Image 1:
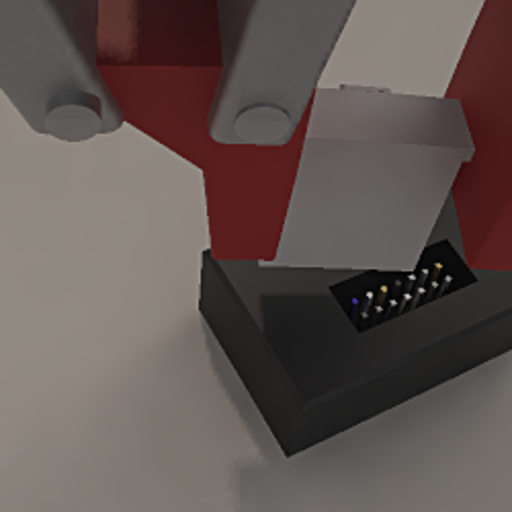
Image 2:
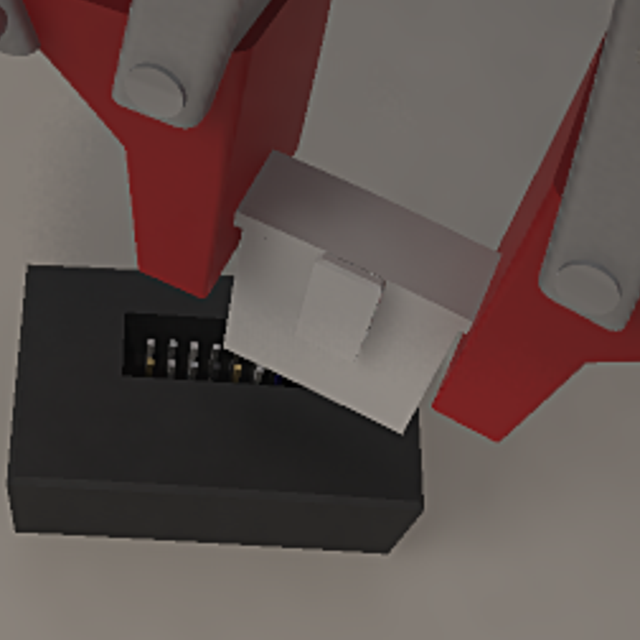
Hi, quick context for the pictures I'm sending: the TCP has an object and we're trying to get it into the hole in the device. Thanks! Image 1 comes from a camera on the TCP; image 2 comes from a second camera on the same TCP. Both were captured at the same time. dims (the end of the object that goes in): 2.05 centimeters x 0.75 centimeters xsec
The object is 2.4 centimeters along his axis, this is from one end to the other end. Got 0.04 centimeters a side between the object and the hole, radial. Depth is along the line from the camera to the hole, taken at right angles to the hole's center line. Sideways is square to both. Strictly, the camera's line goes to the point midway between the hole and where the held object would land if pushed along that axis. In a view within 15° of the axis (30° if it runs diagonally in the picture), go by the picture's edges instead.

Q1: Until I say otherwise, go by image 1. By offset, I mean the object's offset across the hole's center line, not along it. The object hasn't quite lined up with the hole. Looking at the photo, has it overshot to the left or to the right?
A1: It has overshot to the left.
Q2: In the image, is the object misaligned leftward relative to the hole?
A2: Yes
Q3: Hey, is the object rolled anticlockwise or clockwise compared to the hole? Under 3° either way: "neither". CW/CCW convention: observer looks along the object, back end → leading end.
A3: Clockwise
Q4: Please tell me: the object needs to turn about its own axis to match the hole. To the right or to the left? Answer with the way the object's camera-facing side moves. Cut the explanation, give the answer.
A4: Right
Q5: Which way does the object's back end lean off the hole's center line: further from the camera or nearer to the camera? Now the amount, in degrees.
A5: 1° further
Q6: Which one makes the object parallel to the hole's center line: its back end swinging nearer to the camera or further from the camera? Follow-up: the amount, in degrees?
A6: 1° nearer
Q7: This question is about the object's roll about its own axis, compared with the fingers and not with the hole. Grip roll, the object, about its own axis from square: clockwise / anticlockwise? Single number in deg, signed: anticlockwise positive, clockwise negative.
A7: 0
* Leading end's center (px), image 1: [333, 246]
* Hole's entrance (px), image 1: [405, 283]
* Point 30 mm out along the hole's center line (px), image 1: [463, 137]
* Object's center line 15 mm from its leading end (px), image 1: [357, 169]
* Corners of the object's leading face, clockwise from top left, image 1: [254, 221], [403, 227], [412, 272], [258, 267]
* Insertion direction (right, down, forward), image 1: [0.03, 0.40, 0.92]
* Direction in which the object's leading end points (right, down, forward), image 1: [0.00, 0.41, 0.91]
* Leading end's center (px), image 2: [326, 363]
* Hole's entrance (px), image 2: [218, 349]
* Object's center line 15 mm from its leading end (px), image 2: [352, 287]
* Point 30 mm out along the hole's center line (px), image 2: [254, 187]
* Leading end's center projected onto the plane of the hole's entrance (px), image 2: [311, 397]
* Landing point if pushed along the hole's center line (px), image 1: [324, 281]
